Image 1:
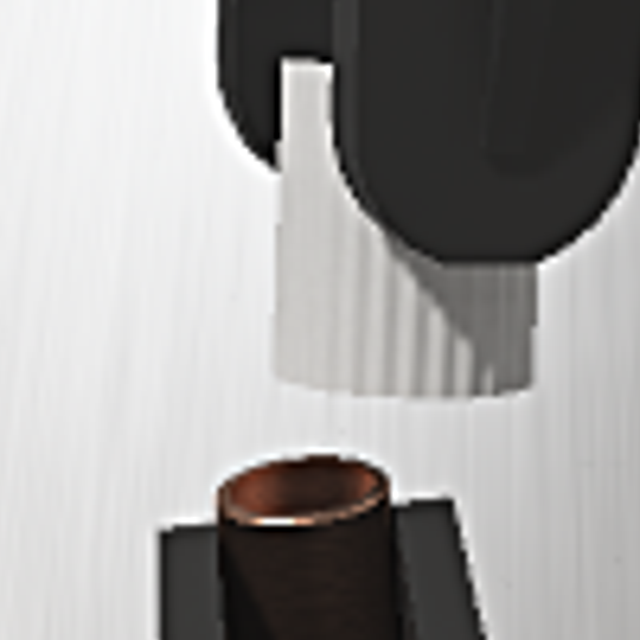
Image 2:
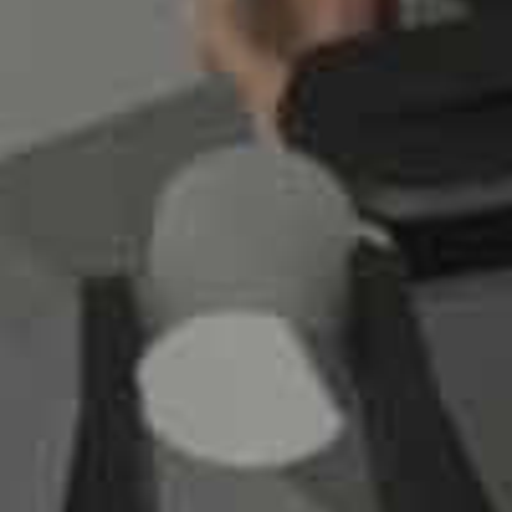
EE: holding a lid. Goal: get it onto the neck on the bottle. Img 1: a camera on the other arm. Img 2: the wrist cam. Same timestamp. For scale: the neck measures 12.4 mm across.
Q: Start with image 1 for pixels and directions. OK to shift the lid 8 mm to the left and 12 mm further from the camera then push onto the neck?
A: No. That move goes the wrong way. Tilt the lid's tail end 7 degrees to the left and 11 degrees nearer to the camera, pivoting on its leading end. Shift the lid 8 mm to the left and 12 mm nearer to the camera. Then slide it straight on.

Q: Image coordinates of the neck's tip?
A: [301, 486]

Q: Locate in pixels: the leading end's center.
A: [402, 378]

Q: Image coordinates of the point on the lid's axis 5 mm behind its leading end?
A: [405, 311]

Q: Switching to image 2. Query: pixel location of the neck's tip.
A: [336, 261]

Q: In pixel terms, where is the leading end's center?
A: [255, 223]

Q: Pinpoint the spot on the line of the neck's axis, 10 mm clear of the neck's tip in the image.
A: [349, 340]

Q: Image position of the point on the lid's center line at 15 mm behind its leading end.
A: [248, 330]

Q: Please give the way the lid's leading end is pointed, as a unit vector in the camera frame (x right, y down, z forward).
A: [-0.02, -0.62, 0.79]

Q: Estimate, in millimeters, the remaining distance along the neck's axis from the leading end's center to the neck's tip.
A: 3 mm

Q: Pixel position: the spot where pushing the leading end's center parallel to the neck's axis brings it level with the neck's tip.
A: [252, 198]

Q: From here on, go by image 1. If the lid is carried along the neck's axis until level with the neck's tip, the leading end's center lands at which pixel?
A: [405, 418]
